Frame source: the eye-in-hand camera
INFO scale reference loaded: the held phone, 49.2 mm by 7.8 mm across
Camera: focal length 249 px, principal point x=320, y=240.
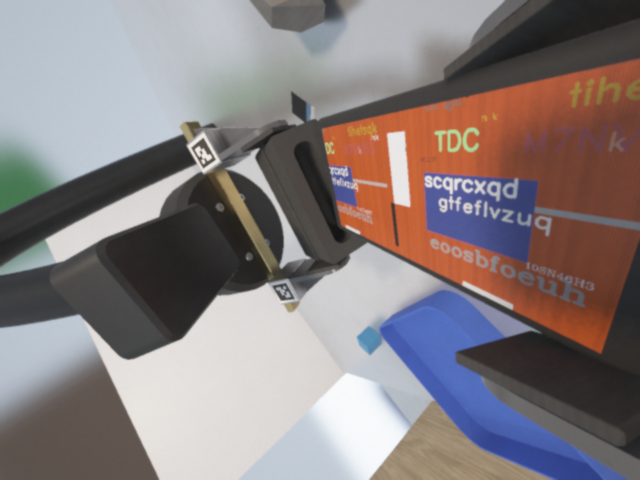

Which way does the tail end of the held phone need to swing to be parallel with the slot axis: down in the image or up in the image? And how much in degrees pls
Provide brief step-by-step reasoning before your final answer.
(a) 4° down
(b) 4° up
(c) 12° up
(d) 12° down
Leading end at x=334, y=177
50 mm back along its center line: x=420, y=191
If it were straight, that would be at x=418, y=150
The difference has a component of 40.4 px down in the image
At about 3.81 px/mm, that's 40.4 / 3.81 = 10.6 mm
Its tail end leans asin(10.6 / 50) = 12° that way, so its leading end points up in the image
So: c
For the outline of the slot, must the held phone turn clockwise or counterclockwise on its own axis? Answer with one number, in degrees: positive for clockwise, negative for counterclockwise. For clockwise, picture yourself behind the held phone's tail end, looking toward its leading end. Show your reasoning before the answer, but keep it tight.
Across its leading end, its midline runs from x=323, y=120 to x=344, y=225
Matched to the slot, that would run from x=316, y=122 to x=350, y=222
So it's rolled about 8° clockwise
So: -8
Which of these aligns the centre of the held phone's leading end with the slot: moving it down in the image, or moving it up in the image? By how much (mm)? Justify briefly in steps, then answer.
Leading end at x=334, y=177, slot at x=324, y=194
Gap along the axis ≈ 9.8 mm
Pushed straight in, it lands at x=326, y=180
Its miss has a component of 13.5 px up in the image
Scale that way ≈ 2.11 px/mm
Offset = 13.5 / 2.11 = 6.4 mm
So: 6.4 mm down
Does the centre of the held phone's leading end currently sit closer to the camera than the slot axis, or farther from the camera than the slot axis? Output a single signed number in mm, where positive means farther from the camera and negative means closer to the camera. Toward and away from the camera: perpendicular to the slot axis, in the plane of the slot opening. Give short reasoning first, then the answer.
Leading end at x=334, y=177, slot at x=324, y=194
Gap along the axis ≈ 9.8 mm
Pushed straight in, it lands at x=326, y=180
Its miss has a component of 4.6 px farther from the camera
Scale that way ≈ 1.89 px/mm
Offset = 4.6 / 1.89 = 2.4 mm
So: 2.4
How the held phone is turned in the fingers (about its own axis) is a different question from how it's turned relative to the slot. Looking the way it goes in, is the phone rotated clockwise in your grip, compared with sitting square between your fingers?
No
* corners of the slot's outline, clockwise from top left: x=290, y=147, x=310, y=138, x=354, y=235, x=337, y=246
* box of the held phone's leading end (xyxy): [319, 119, 347, 226]
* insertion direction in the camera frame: [-0.38, -0.09, 0.92]
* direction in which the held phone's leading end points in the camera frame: [-0.41, -0.29, 0.86]
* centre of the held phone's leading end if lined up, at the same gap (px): x=333, y=192
